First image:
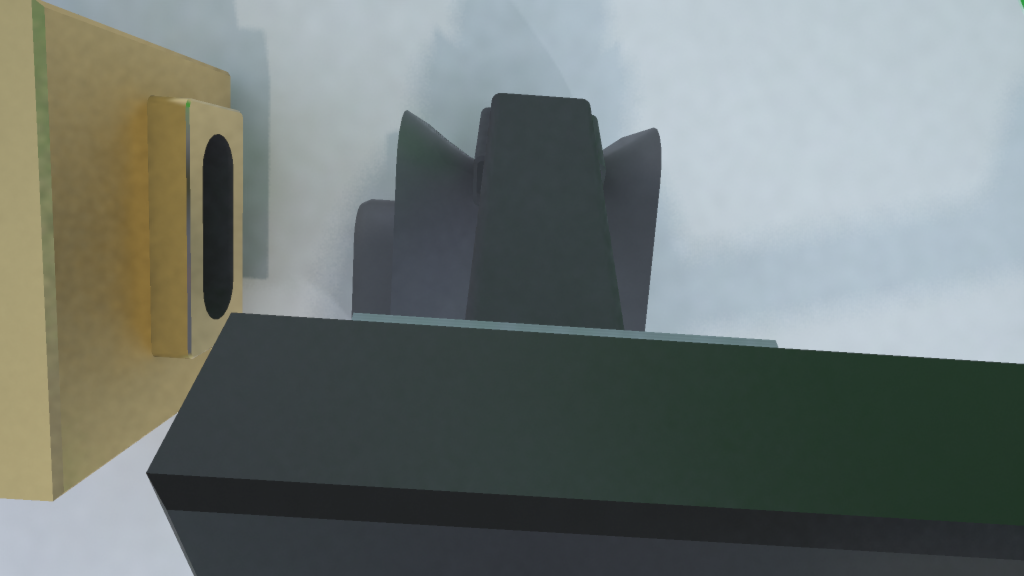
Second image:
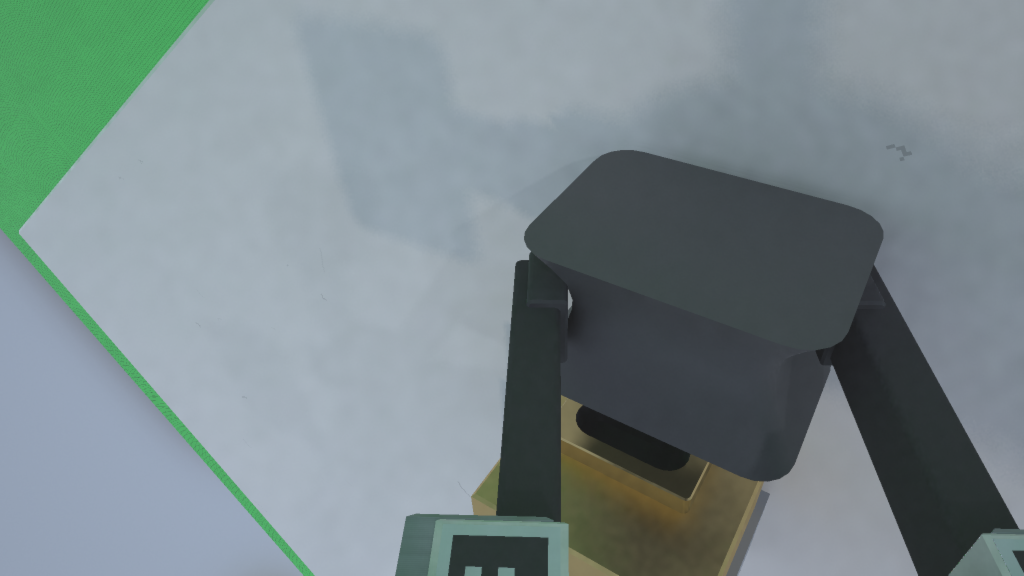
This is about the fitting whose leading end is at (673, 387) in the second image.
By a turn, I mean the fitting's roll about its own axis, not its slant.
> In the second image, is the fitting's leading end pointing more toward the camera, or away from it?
away
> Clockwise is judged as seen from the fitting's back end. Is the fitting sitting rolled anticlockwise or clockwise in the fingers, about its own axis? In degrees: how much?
clockwise, 29.6 degrees
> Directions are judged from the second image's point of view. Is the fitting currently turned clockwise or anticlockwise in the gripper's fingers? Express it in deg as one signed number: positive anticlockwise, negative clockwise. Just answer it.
-29.6
